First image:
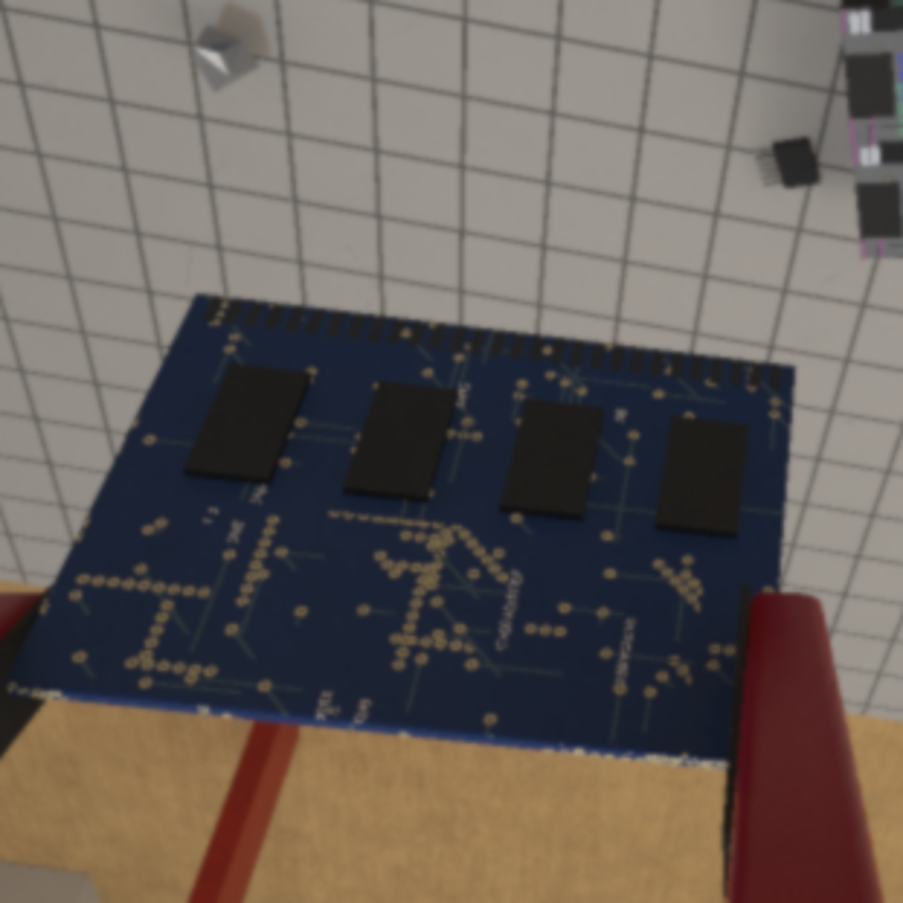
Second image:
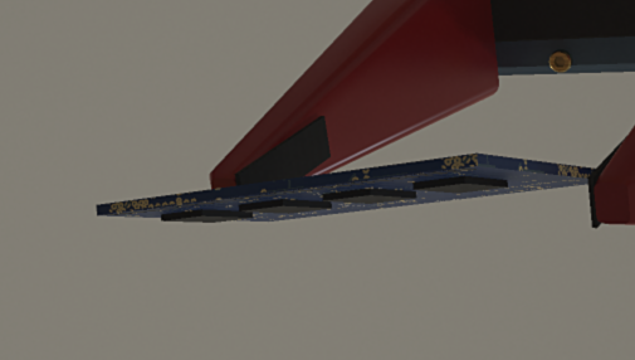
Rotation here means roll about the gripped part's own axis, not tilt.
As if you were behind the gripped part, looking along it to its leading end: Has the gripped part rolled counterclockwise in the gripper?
No

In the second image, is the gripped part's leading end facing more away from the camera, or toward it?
Toward

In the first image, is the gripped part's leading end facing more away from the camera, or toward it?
Away
